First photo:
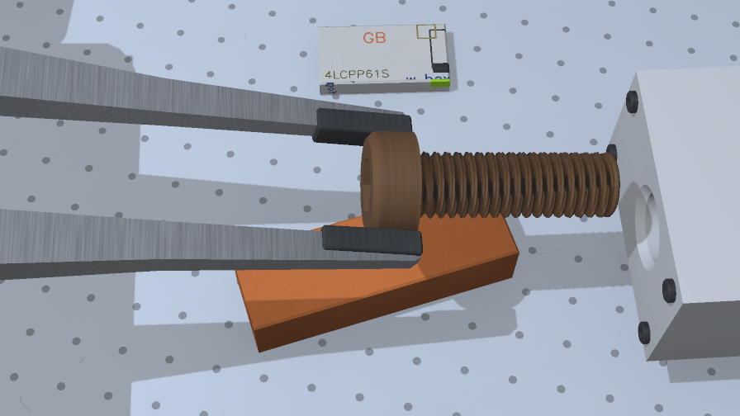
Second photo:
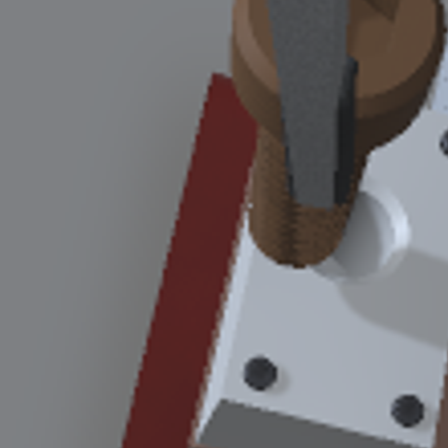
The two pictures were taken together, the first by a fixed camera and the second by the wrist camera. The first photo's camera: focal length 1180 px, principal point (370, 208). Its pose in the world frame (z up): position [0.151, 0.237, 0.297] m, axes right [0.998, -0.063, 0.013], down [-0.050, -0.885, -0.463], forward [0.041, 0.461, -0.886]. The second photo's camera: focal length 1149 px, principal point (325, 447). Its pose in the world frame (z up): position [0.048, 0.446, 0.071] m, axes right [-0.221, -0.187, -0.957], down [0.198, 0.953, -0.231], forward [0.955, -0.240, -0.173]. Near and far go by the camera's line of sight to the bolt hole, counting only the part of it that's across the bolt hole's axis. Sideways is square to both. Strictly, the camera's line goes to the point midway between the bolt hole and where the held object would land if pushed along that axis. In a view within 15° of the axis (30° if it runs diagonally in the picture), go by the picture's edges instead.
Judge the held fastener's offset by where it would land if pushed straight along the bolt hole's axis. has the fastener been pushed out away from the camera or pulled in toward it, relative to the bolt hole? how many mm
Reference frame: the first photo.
pulled in toward the camera, 6.3 mm
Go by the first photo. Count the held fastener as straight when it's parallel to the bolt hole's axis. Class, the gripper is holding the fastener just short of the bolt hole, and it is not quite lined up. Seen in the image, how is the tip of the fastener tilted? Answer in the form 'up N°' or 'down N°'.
down 2.6°
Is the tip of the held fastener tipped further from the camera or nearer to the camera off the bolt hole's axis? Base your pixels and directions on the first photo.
Further
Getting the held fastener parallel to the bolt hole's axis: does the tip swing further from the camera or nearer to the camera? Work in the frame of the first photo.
Nearer
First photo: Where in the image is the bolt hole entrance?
(646, 228)
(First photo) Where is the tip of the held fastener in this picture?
(609, 184)
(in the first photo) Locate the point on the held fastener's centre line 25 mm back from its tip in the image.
(506, 185)
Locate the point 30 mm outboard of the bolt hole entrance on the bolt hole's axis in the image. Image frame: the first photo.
(524, 234)
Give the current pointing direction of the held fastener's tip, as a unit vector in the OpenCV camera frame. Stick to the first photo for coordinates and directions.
[0.99, 0.00, 0.14]
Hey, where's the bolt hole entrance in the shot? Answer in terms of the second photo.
(350, 227)
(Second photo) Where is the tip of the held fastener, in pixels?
(296, 224)
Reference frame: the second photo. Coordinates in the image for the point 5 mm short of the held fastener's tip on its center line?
(299, 211)
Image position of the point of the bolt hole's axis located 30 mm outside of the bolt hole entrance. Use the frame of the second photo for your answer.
(399, 151)
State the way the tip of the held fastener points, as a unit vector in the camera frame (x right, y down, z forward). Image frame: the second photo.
[-0.12, 0.23, 0.97]
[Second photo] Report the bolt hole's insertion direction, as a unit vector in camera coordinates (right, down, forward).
[-0.22, 0.20, 0.96]
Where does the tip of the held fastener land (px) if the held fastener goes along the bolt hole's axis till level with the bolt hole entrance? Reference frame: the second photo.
(284, 247)
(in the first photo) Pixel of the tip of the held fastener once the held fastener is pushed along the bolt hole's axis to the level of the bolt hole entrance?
(651, 182)
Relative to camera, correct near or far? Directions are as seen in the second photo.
Far
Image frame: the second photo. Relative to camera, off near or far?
Near
